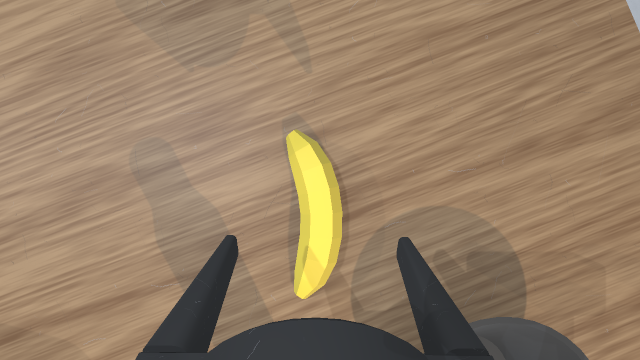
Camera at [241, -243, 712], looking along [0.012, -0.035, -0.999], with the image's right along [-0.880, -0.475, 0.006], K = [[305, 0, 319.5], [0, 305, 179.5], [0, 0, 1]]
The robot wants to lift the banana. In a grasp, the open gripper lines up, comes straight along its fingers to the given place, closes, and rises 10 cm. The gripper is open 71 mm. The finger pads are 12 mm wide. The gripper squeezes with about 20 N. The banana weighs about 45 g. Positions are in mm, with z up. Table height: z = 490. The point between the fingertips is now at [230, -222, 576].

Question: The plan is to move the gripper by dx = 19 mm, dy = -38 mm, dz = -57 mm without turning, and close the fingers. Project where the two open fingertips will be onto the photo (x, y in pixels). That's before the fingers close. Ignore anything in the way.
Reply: [264, 162] and [376, 163]

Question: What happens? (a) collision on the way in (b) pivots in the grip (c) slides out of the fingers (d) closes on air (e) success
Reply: d

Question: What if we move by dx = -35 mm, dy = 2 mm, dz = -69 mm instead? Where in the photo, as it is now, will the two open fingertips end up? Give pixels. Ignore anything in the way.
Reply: [309, 253] and [415, 255]

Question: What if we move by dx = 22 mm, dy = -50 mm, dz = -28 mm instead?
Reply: [259, 135] and [390, 137]
